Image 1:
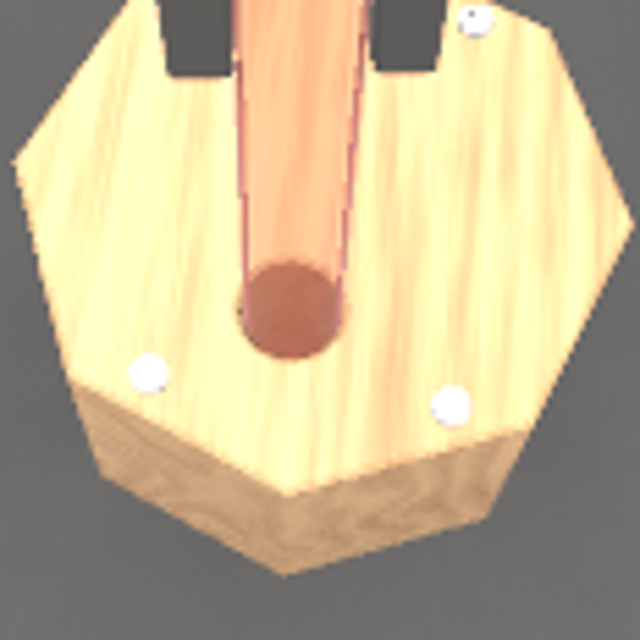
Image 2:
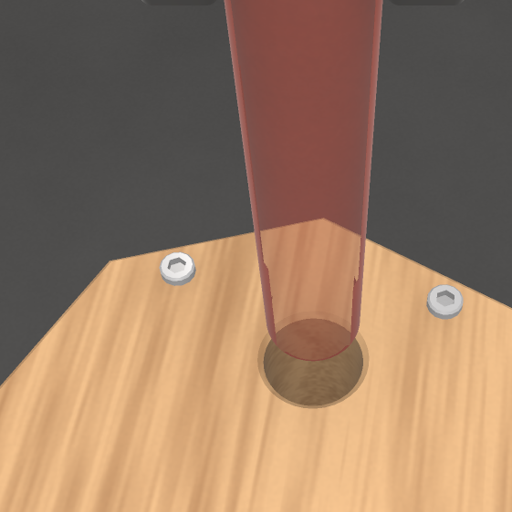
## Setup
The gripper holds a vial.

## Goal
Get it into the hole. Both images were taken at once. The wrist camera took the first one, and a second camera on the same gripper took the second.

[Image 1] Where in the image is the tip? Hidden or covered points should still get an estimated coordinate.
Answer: (292, 315)
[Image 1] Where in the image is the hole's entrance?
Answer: (290, 308)
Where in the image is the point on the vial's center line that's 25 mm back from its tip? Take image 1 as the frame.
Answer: (294, 221)
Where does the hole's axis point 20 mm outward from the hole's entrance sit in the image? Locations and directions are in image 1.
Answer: (293, 246)
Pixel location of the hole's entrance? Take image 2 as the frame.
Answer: (313, 358)
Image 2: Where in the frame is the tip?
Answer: (313, 321)
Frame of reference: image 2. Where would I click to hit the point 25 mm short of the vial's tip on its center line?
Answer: (310, 220)
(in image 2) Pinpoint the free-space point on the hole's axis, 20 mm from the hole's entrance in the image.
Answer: (310, 279)
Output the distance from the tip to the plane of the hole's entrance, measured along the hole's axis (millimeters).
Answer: 5
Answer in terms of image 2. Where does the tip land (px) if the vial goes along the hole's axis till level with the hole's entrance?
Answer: (313, 339)
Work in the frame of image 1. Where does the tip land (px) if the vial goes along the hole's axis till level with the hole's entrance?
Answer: (291, 329)
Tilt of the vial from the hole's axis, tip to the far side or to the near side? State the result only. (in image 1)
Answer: near side
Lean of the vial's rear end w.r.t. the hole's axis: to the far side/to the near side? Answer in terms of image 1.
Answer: far side
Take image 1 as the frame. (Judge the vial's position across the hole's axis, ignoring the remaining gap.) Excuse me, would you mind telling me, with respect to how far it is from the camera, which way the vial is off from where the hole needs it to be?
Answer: Too near the camera
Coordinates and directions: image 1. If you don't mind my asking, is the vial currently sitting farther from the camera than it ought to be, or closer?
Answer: closer
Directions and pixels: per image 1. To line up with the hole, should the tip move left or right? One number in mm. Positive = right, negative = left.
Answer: 0
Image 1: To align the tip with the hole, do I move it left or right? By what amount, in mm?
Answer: 0 mm
